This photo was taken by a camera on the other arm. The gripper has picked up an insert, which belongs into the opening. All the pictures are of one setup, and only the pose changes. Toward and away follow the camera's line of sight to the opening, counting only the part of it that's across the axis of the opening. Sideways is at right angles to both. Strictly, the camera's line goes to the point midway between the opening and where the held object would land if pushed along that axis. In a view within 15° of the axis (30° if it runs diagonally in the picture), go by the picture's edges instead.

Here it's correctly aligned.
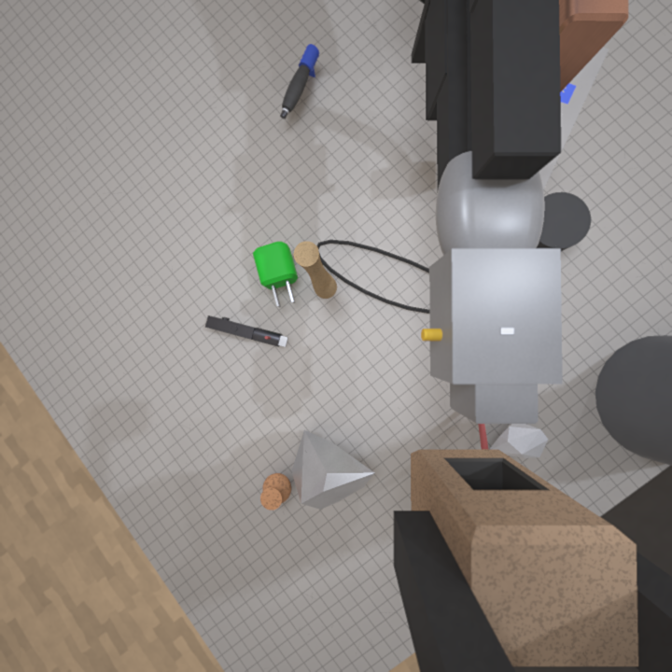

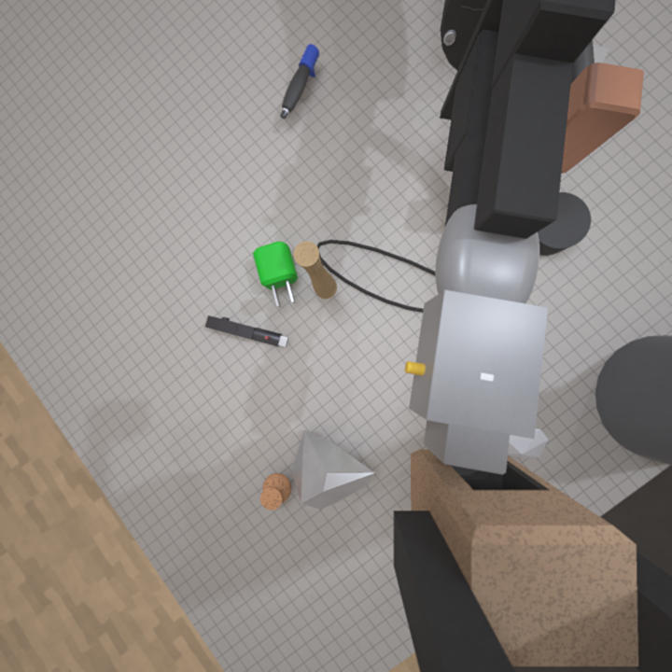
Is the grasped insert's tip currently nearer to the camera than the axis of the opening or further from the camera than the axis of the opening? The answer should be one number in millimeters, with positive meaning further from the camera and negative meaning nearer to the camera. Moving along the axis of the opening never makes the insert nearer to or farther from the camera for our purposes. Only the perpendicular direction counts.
-4.4
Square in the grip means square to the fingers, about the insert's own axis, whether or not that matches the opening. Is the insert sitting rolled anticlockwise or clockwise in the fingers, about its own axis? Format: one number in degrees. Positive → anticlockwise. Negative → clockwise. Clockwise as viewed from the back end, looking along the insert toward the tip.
0
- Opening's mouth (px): [490, 471]

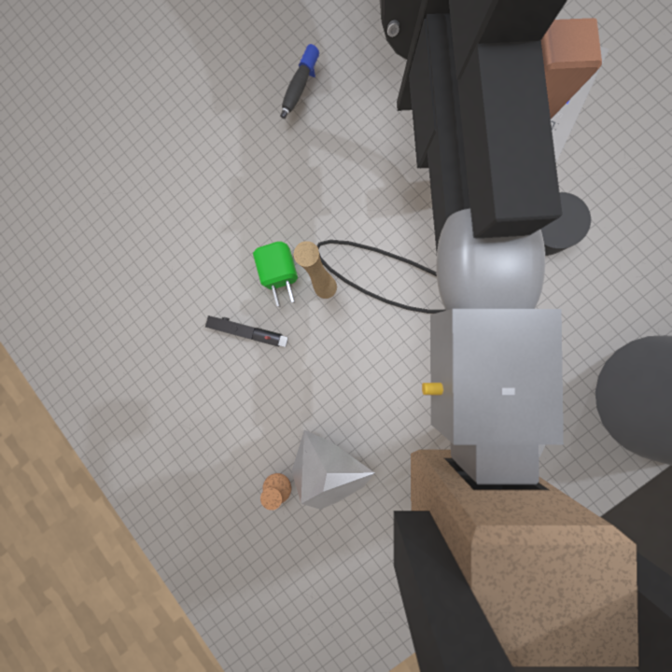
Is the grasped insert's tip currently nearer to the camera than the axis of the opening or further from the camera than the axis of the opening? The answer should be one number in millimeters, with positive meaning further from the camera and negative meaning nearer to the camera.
0.3
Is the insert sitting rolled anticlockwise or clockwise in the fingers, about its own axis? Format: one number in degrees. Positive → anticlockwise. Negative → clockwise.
-1
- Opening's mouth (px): [490, 471]

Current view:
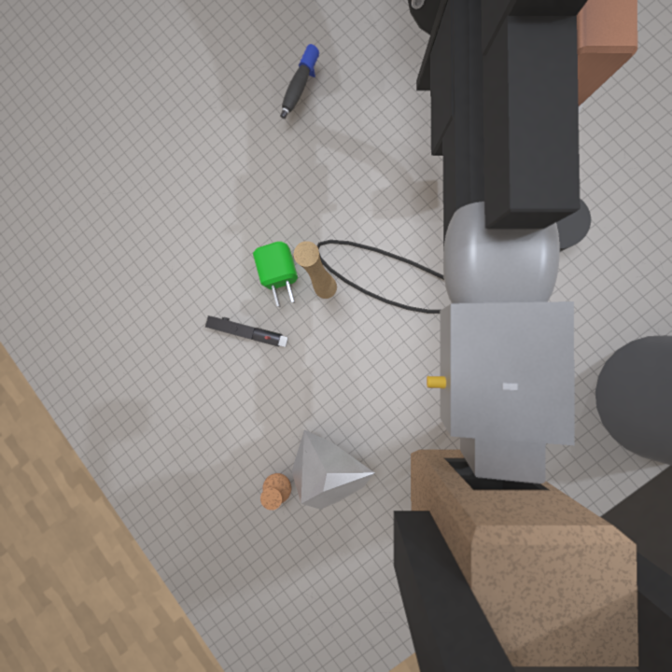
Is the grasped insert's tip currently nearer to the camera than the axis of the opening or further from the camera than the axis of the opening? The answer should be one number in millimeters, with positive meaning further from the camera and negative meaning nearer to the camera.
-0.2
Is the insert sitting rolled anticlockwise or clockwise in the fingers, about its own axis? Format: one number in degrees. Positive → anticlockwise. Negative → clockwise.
-12
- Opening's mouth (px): [490, 471]

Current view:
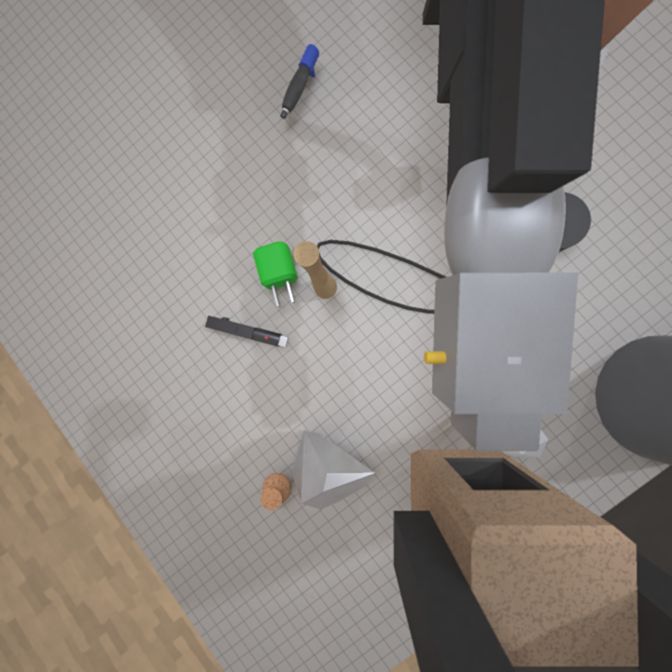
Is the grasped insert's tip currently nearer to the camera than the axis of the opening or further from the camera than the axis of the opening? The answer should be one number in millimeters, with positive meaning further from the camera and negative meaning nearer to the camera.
-0.1
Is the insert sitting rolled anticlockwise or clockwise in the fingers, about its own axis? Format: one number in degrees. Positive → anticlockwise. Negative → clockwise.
-1
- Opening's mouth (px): [490, 471]

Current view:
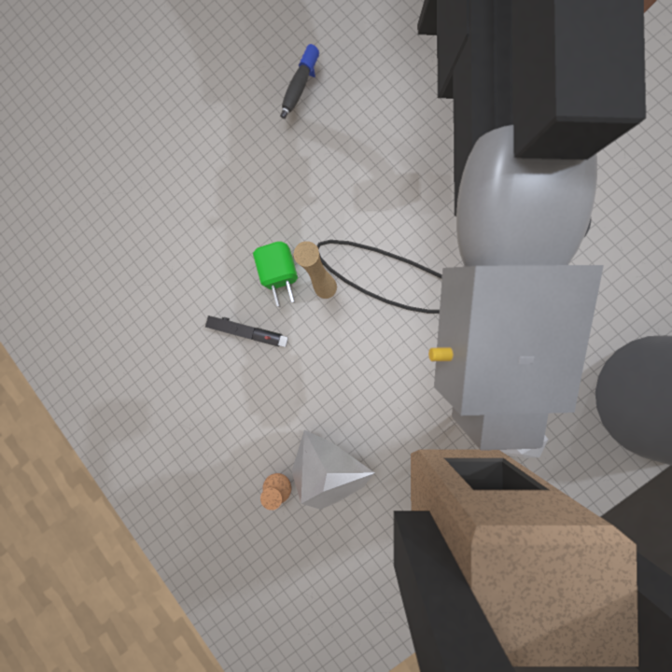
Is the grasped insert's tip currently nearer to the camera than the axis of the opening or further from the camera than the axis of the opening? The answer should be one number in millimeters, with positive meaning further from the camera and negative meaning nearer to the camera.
-1.6
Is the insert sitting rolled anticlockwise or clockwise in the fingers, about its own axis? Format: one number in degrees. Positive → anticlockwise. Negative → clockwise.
0
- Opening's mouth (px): [490, 471]

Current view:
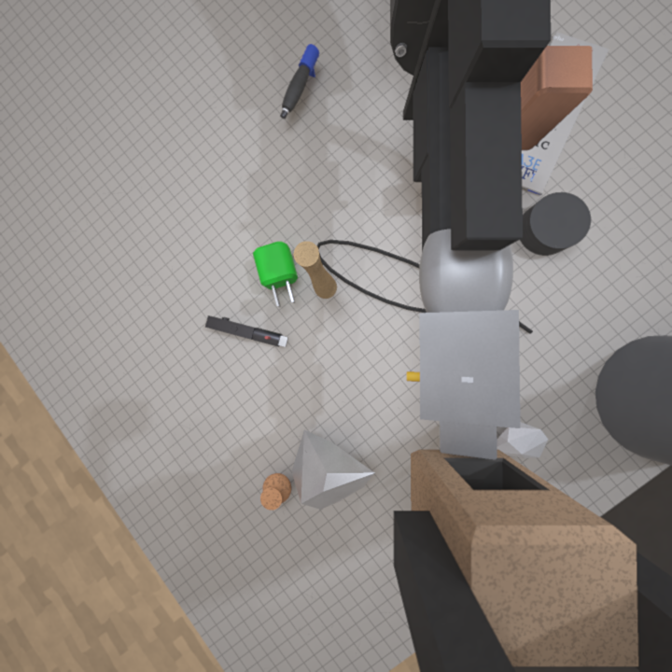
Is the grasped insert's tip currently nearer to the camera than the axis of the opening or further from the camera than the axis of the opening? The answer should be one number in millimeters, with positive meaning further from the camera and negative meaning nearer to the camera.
14.4
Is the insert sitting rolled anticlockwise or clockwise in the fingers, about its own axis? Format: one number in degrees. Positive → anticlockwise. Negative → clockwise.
-20
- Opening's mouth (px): [490, 471]

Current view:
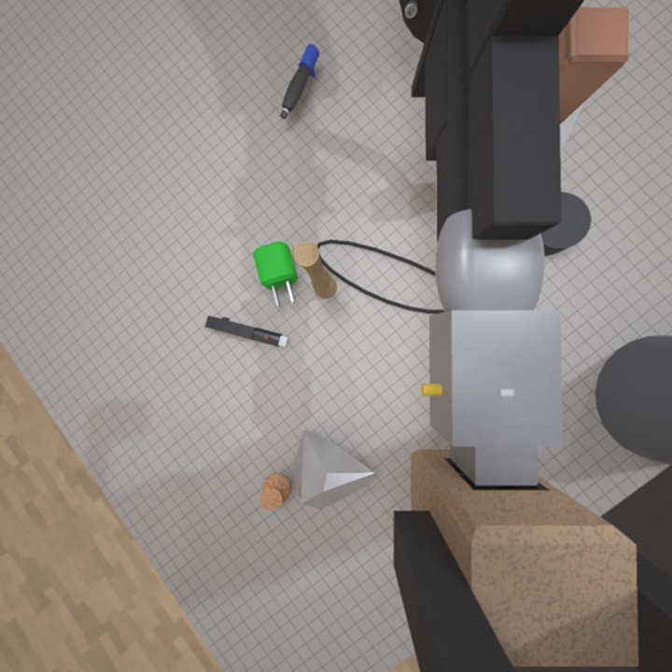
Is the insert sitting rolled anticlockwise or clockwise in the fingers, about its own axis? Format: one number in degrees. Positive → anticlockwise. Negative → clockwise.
0
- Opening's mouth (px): [490, 471]
